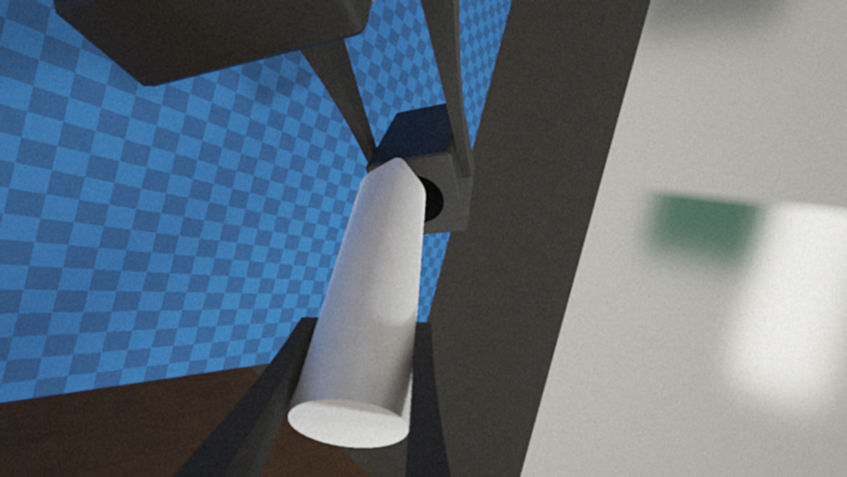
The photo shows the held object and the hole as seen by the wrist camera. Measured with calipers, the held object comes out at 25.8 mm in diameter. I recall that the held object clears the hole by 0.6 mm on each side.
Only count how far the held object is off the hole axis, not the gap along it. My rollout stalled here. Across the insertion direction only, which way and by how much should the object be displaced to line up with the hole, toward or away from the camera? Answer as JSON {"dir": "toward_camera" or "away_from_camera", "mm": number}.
{"dir": "away_from_camera", "mm": 16.2}
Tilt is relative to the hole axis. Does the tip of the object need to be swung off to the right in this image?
Yes.
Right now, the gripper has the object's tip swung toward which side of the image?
Left
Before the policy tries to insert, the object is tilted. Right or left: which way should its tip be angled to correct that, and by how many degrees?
Right, 7 degrees
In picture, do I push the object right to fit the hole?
Yes
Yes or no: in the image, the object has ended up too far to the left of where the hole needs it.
Yes
